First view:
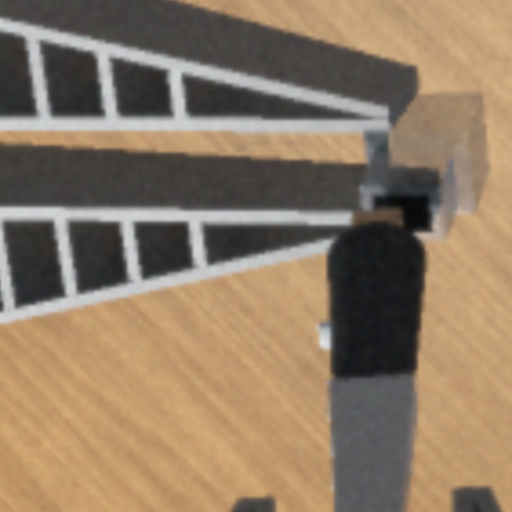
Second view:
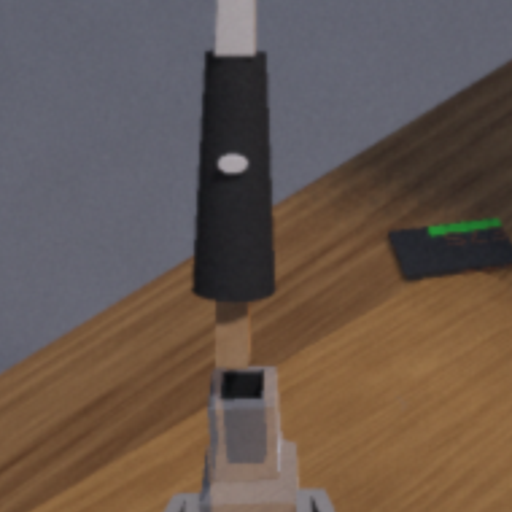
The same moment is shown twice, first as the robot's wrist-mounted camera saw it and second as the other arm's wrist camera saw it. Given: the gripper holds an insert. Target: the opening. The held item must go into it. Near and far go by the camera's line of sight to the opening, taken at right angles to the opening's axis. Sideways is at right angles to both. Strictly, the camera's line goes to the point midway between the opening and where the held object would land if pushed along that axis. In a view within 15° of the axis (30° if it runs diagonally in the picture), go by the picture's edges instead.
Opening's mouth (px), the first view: (402, 213)
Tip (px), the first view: (377, 222)
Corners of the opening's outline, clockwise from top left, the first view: (373, 196), (427, 196), (431, 230), (376, 230)
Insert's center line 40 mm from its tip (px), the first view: (371, 449)
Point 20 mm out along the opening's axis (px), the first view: (364, 301)
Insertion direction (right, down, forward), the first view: [0.23, -0.28, 0.93]
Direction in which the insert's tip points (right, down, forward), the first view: [0.05, -0.34, 0.94]
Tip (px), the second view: (233, 361)
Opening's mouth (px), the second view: (242, 384)
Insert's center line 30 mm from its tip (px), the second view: (235, 70)
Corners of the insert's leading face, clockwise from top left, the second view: (218, 354), (249, 354), (247, 369), (215, 368)
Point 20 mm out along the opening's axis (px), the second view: (228, 204)
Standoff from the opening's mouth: 4 mm
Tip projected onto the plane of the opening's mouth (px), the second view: (235, 393)
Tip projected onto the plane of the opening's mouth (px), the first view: (384, 208)
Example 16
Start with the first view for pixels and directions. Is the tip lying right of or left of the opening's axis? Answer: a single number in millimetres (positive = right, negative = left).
-2
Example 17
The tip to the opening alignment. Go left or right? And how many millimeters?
Right, 2 mm
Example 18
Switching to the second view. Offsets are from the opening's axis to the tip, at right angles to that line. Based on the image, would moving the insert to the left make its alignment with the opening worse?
Yes
